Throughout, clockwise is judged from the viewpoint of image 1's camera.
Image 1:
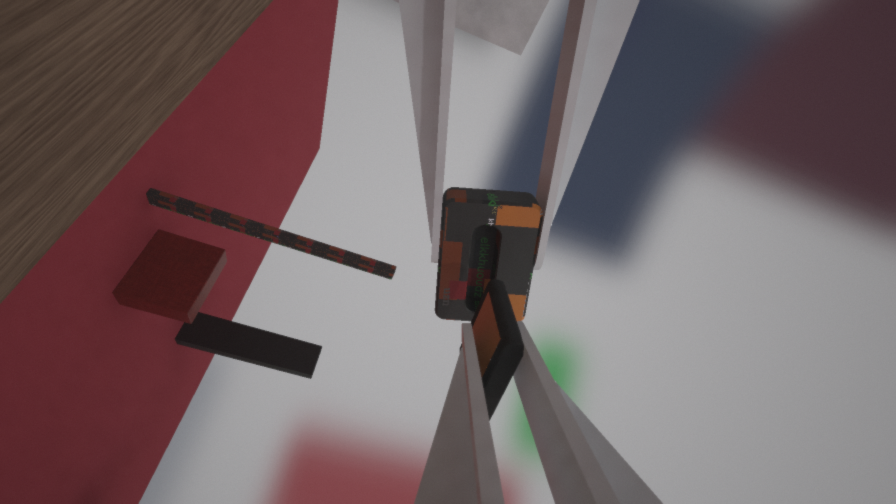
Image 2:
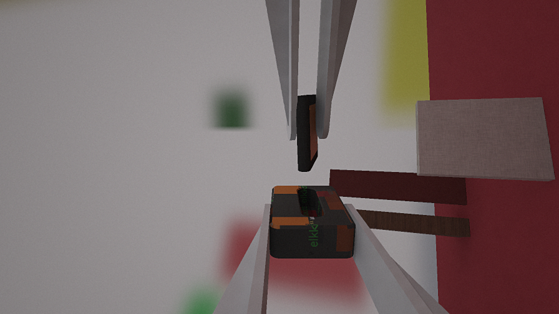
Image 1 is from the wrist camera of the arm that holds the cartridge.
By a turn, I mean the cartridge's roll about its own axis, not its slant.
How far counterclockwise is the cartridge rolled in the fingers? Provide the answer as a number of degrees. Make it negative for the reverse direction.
-21
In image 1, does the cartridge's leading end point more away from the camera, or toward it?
away
